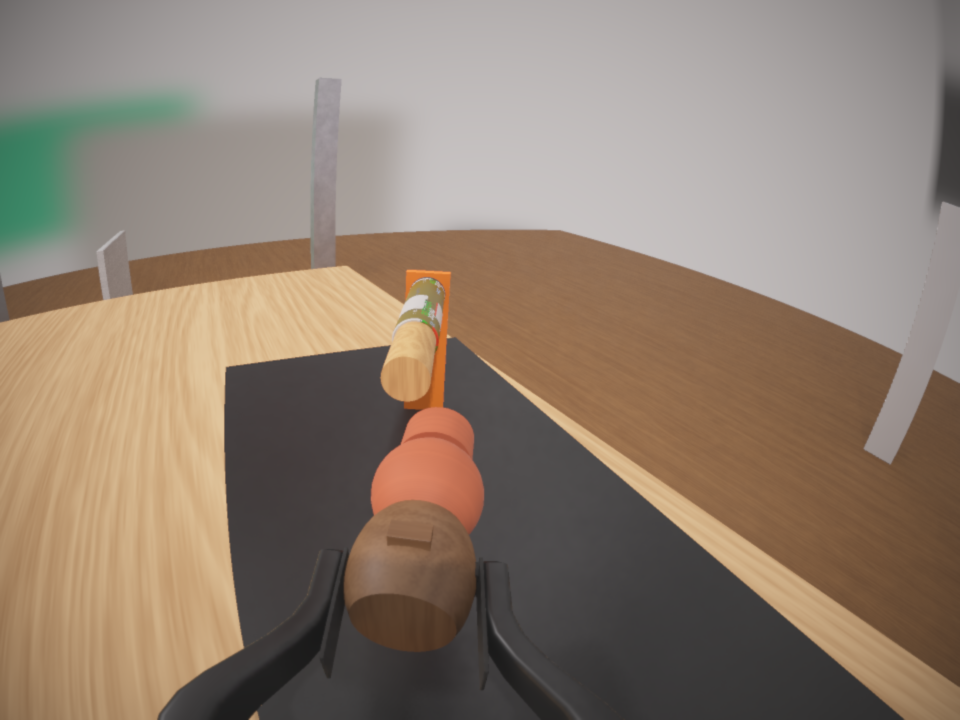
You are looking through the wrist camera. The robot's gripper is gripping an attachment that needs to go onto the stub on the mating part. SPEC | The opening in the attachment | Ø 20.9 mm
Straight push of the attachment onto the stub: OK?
No. Tilt the attachment's back end 4° right, pivoting on its leading end. Shift the attachment 17.0 mm left and 22.1 mm towards the camera. Then slide it straight on.
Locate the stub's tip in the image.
(405, 379)
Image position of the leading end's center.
(439, 436)
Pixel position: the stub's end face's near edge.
(408, 356)
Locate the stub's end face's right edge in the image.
(430, 383)
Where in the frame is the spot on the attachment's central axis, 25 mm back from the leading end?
(432, 473)
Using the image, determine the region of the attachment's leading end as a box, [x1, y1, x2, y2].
[406, 406, 473, 464]
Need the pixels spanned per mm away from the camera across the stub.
2.2
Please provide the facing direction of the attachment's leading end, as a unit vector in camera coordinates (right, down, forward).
[0.04, -0.39, 0.92]
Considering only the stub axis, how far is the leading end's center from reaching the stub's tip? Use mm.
3.8 mm
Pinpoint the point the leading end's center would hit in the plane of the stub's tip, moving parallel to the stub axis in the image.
(440, 431)
